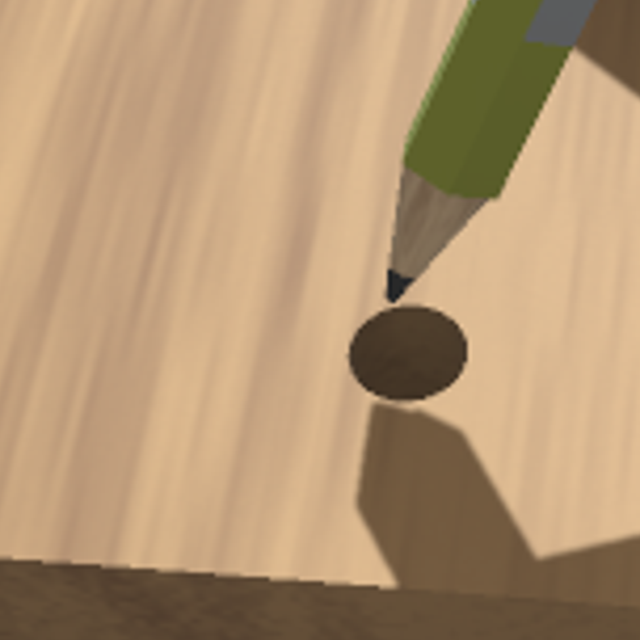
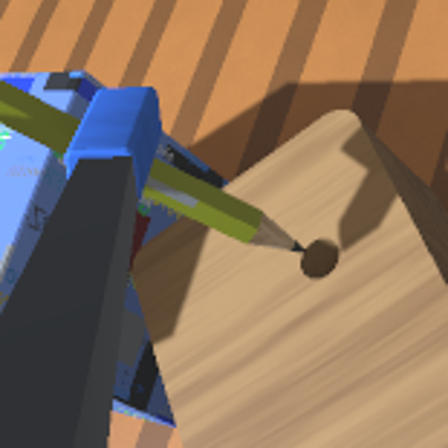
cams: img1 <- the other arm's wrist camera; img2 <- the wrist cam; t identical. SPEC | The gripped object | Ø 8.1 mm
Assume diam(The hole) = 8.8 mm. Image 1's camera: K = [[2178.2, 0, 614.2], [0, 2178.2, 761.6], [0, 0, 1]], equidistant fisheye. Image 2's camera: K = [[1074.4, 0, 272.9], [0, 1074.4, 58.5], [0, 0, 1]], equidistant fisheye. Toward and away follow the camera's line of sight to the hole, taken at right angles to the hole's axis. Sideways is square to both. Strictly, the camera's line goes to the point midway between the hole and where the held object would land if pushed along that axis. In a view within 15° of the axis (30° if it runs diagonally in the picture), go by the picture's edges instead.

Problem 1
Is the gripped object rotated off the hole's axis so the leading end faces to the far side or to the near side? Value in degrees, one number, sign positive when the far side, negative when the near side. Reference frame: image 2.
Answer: -29
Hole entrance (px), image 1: [408, 352]
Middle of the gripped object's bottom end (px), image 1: [390, 299]
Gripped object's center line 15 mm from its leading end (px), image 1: [470, 128]
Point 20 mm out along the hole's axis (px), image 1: [389, 176]
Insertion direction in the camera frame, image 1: [-0.02, 0.43, 0.90]
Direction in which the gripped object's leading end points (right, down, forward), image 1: [-0.41, 0.66, 0.63]
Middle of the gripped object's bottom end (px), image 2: [304, 251]
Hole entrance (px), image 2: [319, 258]
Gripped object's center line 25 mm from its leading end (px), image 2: [190, 196]
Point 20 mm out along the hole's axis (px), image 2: [265, 217]
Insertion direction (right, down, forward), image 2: [0.53, 0.51, 0.68]
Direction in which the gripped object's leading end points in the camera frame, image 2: [0.85, 0.46, 0.25]
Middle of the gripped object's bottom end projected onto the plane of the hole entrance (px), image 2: [320, 262]
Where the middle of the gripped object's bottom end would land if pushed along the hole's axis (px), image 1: [396, 348]
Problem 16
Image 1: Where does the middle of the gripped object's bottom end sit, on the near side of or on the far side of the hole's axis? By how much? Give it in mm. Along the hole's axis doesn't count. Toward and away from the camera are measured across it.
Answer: 0.5 mm to the far side
